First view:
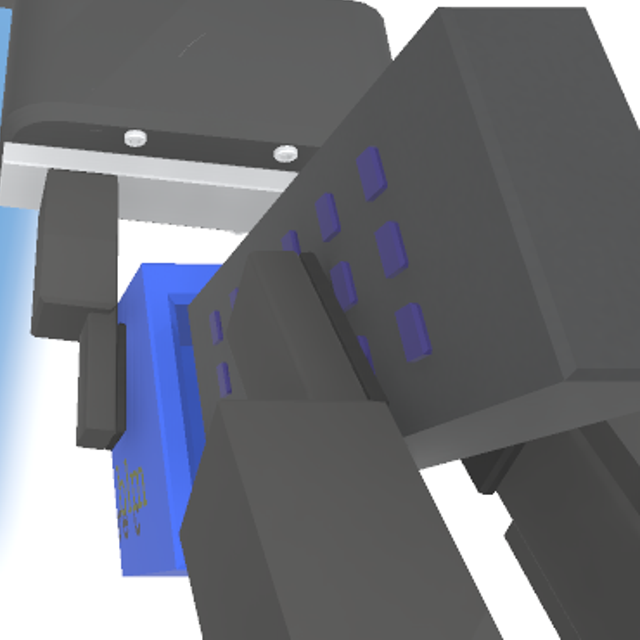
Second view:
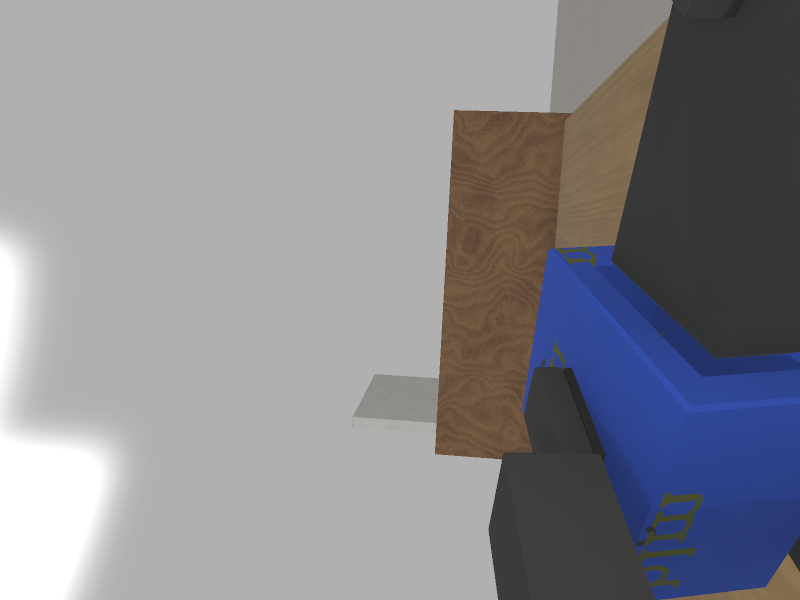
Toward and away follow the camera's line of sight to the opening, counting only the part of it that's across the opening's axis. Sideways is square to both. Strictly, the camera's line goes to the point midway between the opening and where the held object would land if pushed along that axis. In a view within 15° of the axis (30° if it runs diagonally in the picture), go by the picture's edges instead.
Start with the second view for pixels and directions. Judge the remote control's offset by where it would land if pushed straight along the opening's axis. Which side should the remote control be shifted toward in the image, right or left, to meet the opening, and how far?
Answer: Left, 1 mm
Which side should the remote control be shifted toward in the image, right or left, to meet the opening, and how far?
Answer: Left, 1 mm
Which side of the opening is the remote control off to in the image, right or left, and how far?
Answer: Right, 1 mm
